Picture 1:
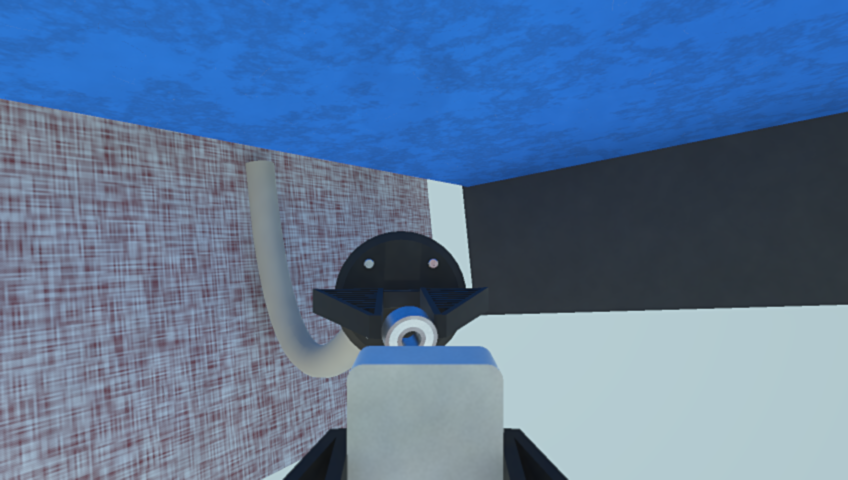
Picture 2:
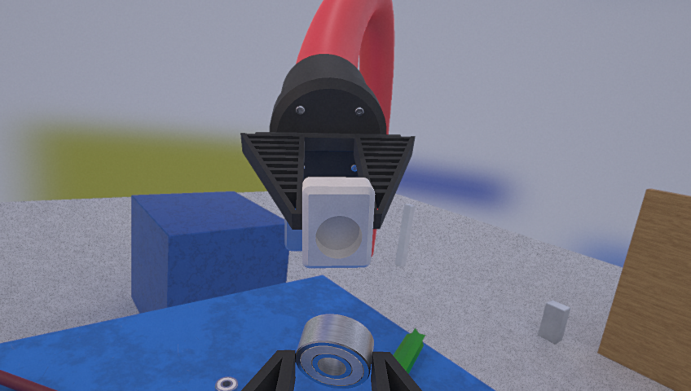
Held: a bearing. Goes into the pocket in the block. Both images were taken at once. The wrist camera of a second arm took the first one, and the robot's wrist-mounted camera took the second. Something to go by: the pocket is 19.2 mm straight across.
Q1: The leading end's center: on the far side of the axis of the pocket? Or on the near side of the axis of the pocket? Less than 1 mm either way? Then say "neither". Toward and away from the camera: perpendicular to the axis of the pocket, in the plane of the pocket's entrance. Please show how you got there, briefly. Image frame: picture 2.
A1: Leading end at [338, 338], pocket at [338, 237]
Gap along the axis ≈ 61.7 mm
Pushed straight in, it lands at [327, 239]
Its miss has a component of 0.2 px to the far side
Scale that way ≈ 2.22 px/mm
Offset = 0.2 / 2.22 = 0.1 mm
Answer: neither
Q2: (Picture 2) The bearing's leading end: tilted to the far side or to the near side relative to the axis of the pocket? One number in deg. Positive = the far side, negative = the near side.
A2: -13
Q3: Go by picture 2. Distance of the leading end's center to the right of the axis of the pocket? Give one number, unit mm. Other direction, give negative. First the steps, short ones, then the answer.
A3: Leading end at [338, 338], pocket at [338, 237]
Gap along the axis ≈ 61.7 mm
Pushed straight in, it lands at [327, 239]
Its miss has a component of 11.6 px left
Scale that way ≈ 2.44 px/mm
Offset = 11.6 / 2.44 = 4.8 mm
Answer: -4.8
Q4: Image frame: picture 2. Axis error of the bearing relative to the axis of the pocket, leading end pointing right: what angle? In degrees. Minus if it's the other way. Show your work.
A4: Leading end at [338, 338]
10 mm back along its center line: [330, 373]
If it were straight, that would be at [341, 366]
The difference has a component of 12.1 px left
At about 4.21 px/mm, that's 12.1 / 4.21 = 2.9 mm
Its tail end leans asin(2.9 / 10) = 17° that way, so its leading end points right
Answer: +17
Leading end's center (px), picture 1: [411, 340]
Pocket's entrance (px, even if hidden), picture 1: [426, 411]
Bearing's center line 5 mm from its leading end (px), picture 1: [408, 333]
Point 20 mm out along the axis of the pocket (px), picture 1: [425, 381]
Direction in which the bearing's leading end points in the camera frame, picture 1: [0.25, 0.30, -0.92]
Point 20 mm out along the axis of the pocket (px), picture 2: [342, 260]
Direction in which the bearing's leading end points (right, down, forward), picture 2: [0.18, -0.55, 0.82]
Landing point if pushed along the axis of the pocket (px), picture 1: [405, 408]
